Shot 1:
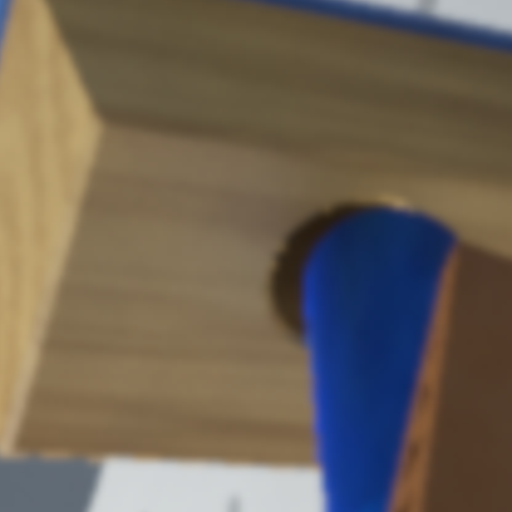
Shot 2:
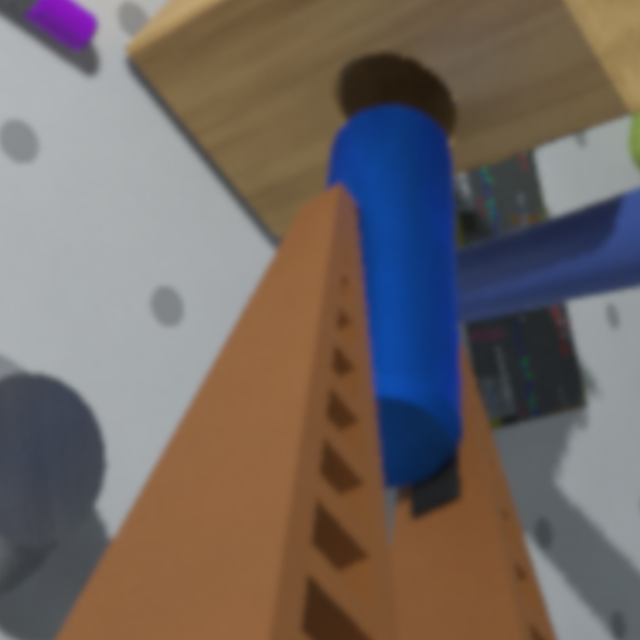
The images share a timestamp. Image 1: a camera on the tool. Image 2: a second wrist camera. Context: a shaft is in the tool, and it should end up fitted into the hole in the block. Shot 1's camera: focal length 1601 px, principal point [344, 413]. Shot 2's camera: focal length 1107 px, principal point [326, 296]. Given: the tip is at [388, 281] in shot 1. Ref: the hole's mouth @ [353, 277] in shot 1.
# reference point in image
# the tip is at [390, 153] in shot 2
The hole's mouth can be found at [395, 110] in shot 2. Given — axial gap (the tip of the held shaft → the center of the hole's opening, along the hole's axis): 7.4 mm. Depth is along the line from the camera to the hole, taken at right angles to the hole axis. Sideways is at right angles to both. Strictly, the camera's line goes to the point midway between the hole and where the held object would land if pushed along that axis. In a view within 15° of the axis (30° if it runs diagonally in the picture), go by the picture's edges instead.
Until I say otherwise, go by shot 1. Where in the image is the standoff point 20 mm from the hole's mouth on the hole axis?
[404, 363]
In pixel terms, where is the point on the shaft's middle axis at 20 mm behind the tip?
[401, 346]
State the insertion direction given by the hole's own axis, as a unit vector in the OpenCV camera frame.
[-0.32, -0.61, 0.72]
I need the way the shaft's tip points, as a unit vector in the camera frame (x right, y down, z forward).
[-0.06, -0.47, 0.88]
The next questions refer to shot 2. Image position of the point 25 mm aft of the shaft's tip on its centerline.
[387, 234]
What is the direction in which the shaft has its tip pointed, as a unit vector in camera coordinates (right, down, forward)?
[0.06, -0.64, 0.76]
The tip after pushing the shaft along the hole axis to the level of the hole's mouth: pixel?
[404, 129]
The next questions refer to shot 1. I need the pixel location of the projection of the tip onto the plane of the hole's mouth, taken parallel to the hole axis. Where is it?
[369, 251]
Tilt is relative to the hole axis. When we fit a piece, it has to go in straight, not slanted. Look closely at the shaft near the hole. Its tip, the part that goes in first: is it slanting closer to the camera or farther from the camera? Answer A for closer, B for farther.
B
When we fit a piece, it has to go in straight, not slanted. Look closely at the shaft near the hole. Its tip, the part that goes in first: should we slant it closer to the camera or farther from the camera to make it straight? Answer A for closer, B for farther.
A
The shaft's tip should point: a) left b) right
a
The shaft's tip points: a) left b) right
b
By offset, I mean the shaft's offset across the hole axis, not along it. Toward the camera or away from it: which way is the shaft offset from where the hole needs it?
Toward
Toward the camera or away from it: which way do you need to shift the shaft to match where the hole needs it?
Away
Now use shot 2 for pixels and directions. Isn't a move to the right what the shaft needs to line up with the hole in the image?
No
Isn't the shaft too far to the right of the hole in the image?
Yes
